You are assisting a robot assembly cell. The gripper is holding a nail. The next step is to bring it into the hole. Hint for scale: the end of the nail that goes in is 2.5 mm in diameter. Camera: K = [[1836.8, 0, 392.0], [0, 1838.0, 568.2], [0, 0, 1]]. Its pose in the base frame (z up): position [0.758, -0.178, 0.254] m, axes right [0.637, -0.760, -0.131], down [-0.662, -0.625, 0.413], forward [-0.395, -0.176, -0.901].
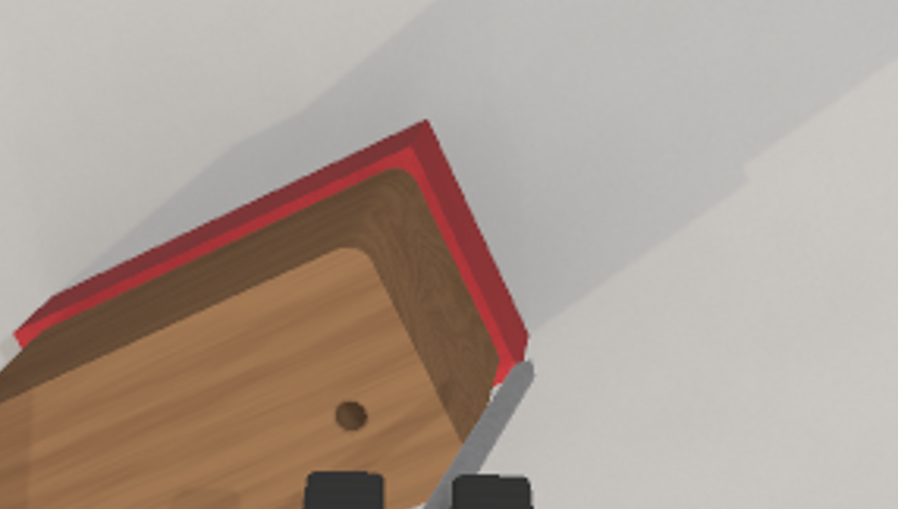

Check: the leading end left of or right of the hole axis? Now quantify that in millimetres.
right, 16.5 mm
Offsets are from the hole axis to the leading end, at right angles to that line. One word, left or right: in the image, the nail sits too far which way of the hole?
right
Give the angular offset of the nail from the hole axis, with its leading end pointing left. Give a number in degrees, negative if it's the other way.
-8
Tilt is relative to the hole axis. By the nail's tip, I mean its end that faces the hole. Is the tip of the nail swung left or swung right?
It's swung right.
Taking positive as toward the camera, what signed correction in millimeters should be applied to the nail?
-17.6 mm
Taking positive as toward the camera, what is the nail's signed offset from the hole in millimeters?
+17.6 mm
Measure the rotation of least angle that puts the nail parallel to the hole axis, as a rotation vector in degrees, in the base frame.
[5, 8, 0]
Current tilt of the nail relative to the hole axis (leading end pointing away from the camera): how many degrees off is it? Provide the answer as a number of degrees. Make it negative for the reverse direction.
-6
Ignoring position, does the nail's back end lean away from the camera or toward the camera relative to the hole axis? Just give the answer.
away
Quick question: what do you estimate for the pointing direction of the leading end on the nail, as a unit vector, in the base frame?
[0.15, -0.08, -0.99]
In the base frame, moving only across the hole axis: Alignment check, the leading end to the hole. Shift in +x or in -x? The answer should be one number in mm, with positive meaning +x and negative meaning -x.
-22.6
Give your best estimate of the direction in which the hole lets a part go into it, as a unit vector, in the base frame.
[0.00, 0.00, -1.00]
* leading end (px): (530, 361)
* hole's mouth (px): (350, 417)
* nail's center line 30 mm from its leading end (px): (456, 481)
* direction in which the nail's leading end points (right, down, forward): [0.28, -0.45, 0.84]
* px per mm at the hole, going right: 8.8
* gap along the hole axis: 13.5 mm
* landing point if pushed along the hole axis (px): (538, 323)
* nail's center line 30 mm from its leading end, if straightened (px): (509, 466)
